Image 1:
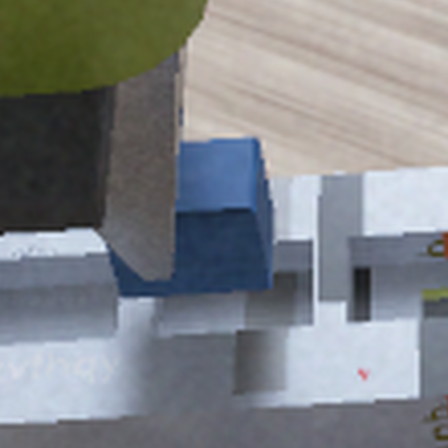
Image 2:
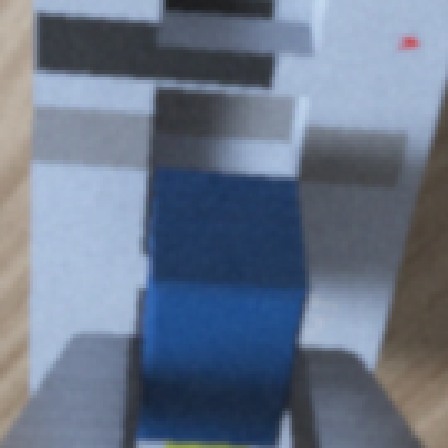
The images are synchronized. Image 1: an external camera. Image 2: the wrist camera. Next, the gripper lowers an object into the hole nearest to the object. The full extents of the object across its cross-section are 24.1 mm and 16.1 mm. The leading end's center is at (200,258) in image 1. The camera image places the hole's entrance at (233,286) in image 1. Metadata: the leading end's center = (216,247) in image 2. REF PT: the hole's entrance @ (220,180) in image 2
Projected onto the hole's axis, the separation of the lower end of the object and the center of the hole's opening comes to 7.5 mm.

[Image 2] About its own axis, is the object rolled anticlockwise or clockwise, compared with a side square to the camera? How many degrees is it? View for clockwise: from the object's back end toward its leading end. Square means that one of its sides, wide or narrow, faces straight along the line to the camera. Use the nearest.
Clockwise, 6°
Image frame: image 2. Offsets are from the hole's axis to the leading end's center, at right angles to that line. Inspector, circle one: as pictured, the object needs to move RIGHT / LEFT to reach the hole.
Right
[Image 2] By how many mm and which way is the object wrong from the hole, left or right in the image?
0.7 mm left
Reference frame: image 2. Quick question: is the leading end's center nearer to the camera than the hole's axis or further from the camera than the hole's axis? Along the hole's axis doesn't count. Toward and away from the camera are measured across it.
Further
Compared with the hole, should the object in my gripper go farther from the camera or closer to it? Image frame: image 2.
It should go closer to the camera.
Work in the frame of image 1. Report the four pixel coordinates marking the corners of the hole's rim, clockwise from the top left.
(156,248), (314,238), (312,326), (150,336)
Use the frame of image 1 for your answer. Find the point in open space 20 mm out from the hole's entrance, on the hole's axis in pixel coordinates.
(214,207)
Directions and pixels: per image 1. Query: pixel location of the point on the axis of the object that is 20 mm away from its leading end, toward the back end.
(179,177)
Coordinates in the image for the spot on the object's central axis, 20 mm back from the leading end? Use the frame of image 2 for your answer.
(218,373)
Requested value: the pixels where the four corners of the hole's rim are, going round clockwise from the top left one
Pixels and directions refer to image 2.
(154,85), (309,97), (280,265), (140,256)
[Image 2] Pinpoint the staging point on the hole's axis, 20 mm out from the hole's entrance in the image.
(223,293)
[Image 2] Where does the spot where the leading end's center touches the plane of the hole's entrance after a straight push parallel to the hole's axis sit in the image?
(215,207)
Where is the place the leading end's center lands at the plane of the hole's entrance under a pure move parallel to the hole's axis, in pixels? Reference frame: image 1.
(207,287)
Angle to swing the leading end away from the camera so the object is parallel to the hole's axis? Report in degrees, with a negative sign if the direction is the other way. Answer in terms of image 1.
0
